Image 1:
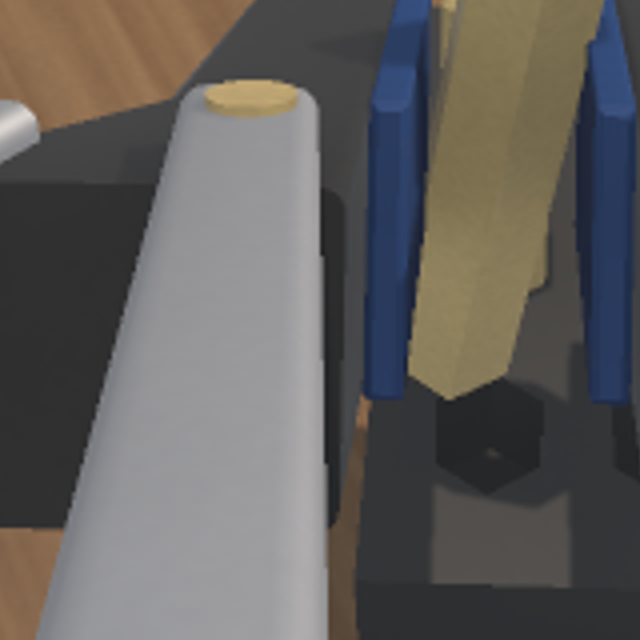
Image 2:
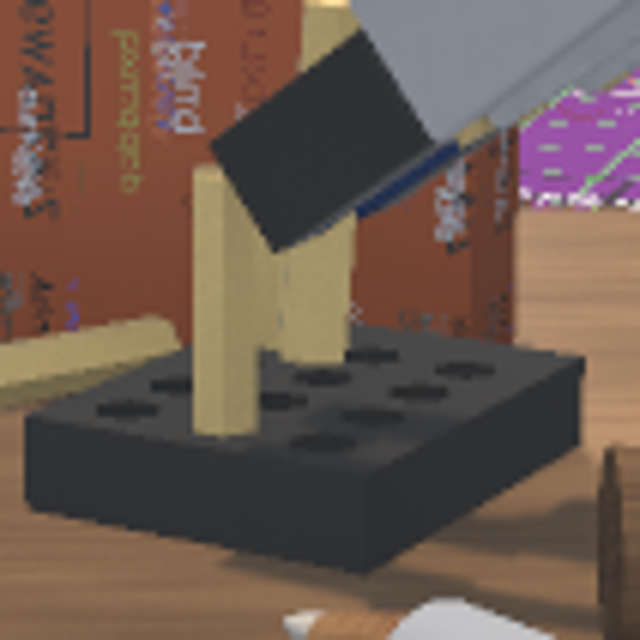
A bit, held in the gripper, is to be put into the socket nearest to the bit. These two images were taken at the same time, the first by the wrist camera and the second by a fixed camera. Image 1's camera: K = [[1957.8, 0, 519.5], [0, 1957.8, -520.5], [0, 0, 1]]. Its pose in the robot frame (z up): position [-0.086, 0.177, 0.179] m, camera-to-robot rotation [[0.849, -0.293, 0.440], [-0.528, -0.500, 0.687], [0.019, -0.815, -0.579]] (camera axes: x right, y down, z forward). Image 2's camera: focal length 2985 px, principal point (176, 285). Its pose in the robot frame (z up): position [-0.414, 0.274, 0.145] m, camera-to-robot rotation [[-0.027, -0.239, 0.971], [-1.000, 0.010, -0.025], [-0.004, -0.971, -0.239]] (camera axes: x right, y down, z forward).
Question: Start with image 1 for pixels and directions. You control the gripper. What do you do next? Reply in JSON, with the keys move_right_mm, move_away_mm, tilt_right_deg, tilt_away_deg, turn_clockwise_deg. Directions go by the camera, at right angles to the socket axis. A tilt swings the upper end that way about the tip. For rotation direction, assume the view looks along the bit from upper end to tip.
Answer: {"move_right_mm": 3.0, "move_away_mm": -0.4, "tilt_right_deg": -7, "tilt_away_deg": 0, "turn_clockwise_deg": 1}
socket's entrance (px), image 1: (489, 431)
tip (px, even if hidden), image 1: (450, 342)
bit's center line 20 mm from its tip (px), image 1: (487, 179)
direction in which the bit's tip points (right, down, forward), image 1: [-0.15, 0.80, 0.58]
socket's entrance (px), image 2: (323, 443)
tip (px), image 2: (311, 361)
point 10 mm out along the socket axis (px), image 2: (324, 368)
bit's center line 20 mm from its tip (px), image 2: (322, 206)
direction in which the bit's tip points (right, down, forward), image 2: [-0.07, 0.99, 0.13]
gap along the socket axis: 12 mm
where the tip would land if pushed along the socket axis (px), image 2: (310, 448)
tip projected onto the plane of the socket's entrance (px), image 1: (450, 427)
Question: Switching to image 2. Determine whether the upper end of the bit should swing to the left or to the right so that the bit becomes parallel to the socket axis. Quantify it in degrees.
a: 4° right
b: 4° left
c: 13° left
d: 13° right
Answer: b
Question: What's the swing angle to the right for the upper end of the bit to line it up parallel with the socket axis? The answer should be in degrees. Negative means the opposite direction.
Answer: -4
